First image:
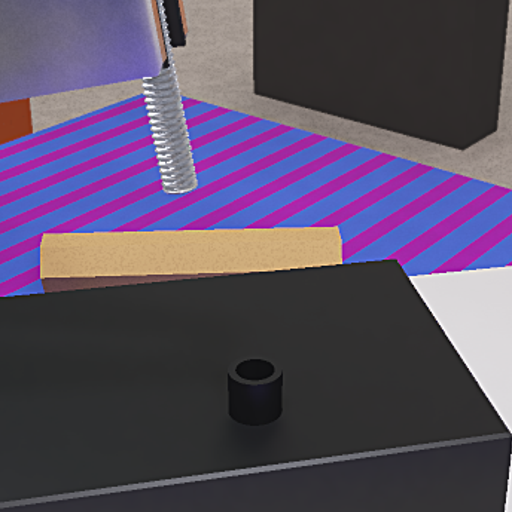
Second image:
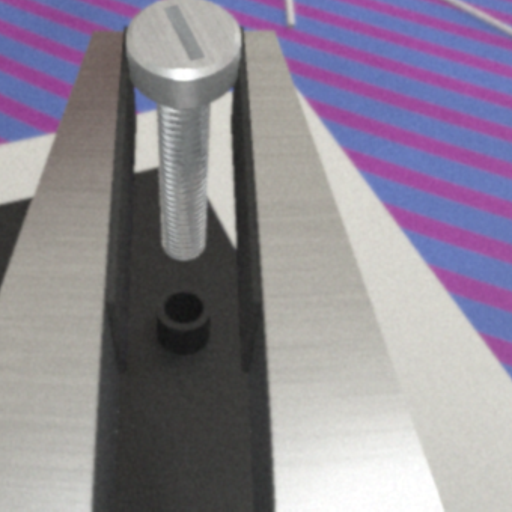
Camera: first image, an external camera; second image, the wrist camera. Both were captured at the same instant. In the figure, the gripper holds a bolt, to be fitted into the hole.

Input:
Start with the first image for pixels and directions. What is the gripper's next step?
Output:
Tilt the bolt's tail end 8° right, pivoting on its bottom. Shift the bolt 12.1 mm right and 2.6 mm towards the camera. Then guide it straight in.
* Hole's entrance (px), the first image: (255,369)
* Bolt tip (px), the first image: (180,188)
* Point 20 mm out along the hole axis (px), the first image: (254,271)
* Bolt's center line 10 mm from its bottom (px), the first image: (169,131)
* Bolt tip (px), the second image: (183,243)
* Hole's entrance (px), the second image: (183,307)
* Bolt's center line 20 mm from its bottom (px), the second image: (183,159)
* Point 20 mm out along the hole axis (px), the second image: (184,239)
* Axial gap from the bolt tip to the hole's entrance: 34.6 mm
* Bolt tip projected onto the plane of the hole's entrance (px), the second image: (182,366)
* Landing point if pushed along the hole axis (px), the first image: (187,363)
